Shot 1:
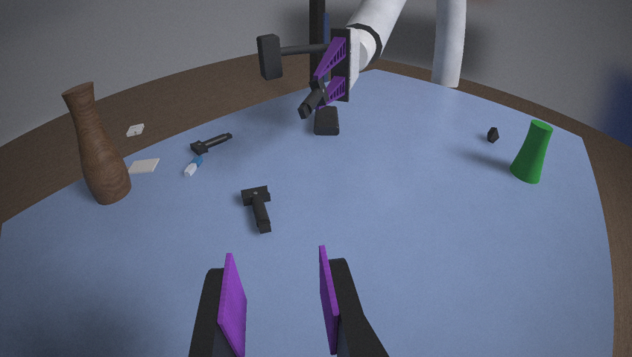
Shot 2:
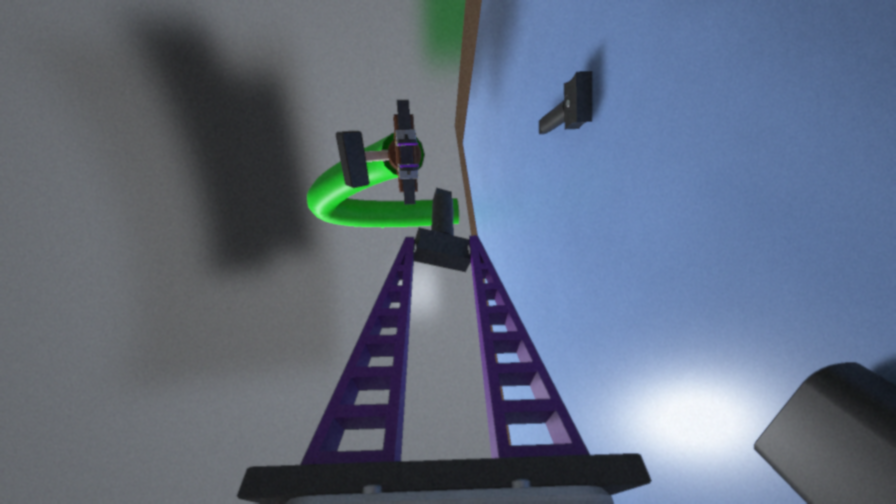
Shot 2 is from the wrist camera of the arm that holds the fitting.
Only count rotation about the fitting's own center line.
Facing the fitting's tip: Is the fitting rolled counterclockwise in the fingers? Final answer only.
Yes
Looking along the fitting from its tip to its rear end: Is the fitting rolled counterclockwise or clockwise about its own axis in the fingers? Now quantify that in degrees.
Counterclockwise, 18°
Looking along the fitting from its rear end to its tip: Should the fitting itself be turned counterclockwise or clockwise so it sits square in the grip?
Counterclockwise
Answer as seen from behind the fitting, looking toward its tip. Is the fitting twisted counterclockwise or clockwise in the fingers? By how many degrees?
Clockwise, 18°
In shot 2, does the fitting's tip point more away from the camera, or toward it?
Away
